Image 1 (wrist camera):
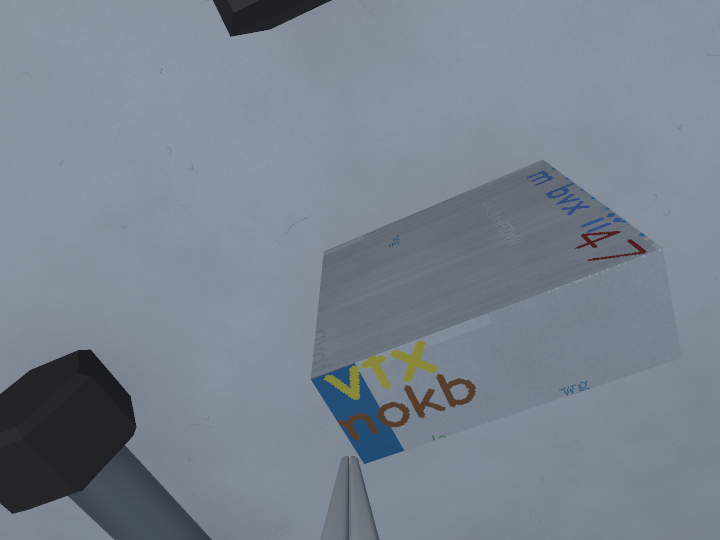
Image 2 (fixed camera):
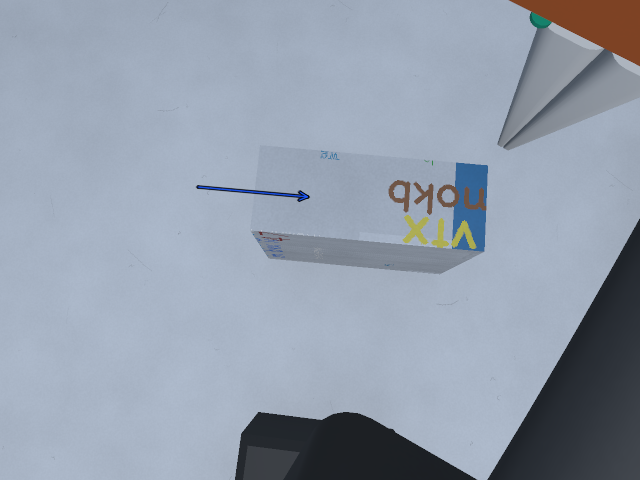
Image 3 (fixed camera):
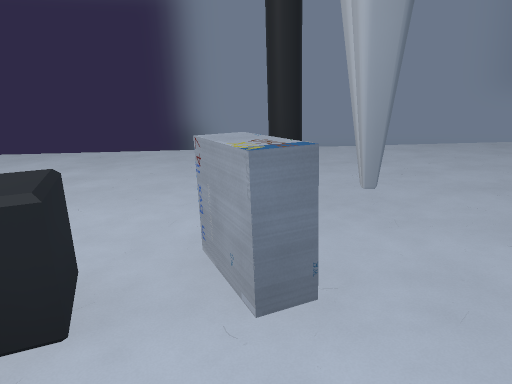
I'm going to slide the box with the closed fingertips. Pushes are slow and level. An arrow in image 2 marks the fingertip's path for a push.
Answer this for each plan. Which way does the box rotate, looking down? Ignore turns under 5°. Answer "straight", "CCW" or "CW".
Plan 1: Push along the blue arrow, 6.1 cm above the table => straight
